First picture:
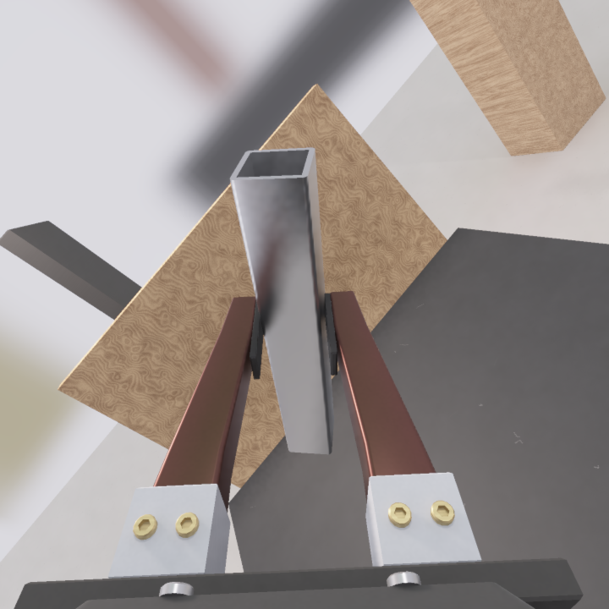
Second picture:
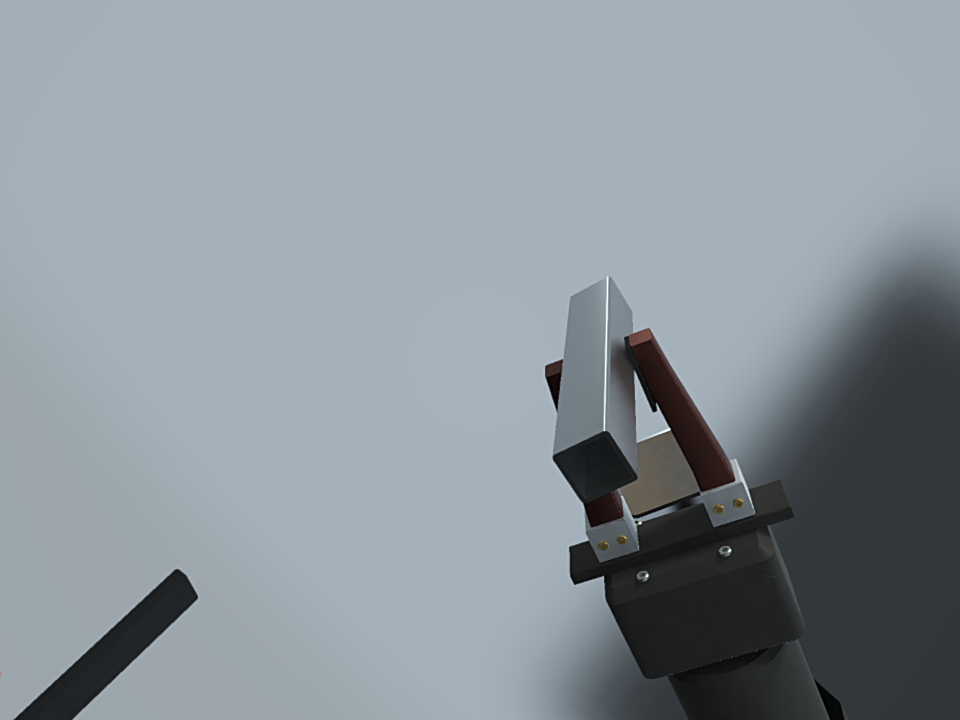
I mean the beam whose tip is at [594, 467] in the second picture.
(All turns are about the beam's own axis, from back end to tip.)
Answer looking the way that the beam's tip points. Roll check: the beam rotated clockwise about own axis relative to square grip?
Yes
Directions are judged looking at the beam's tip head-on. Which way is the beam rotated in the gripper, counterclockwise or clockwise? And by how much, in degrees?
8° counterclockwise
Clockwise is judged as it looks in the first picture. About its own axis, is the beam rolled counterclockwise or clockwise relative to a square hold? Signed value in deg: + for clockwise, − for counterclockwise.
+8
